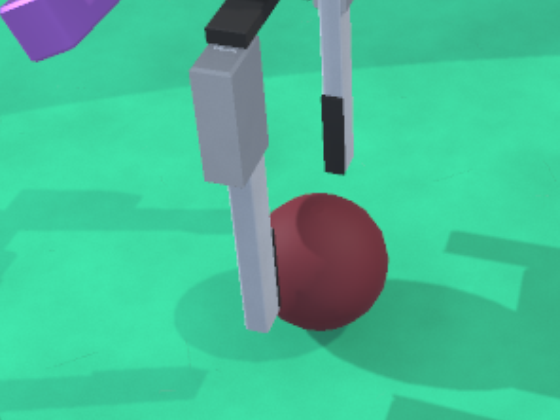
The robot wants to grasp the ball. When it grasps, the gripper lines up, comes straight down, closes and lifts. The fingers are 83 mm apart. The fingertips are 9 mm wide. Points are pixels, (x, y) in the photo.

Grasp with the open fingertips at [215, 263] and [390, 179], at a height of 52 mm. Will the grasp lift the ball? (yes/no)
no
